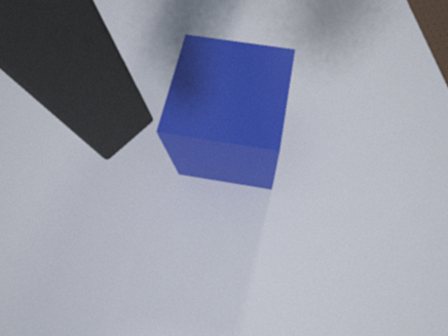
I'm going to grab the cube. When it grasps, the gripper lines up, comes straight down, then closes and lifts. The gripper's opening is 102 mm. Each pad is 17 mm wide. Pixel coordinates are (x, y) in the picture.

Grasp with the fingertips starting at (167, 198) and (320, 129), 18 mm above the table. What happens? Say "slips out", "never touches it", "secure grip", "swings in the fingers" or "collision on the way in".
slips out
